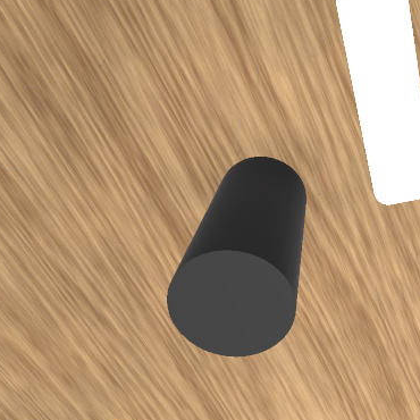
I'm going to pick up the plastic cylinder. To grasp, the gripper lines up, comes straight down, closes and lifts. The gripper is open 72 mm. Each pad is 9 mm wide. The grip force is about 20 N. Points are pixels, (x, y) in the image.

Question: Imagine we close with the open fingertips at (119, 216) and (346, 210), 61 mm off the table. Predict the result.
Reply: It slips out as the fingers close.
